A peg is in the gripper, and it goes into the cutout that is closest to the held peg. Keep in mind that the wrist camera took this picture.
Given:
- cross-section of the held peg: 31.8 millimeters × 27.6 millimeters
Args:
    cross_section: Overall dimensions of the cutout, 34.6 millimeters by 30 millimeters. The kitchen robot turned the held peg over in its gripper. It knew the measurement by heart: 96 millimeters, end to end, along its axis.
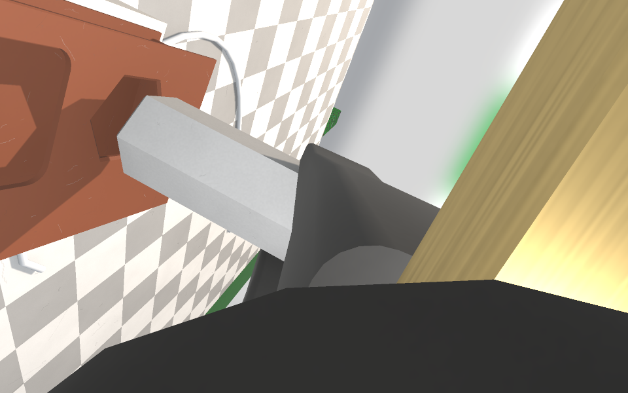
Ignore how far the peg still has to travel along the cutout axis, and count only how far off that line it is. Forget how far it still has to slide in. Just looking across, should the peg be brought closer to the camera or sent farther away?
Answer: farther away

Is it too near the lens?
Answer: Yes
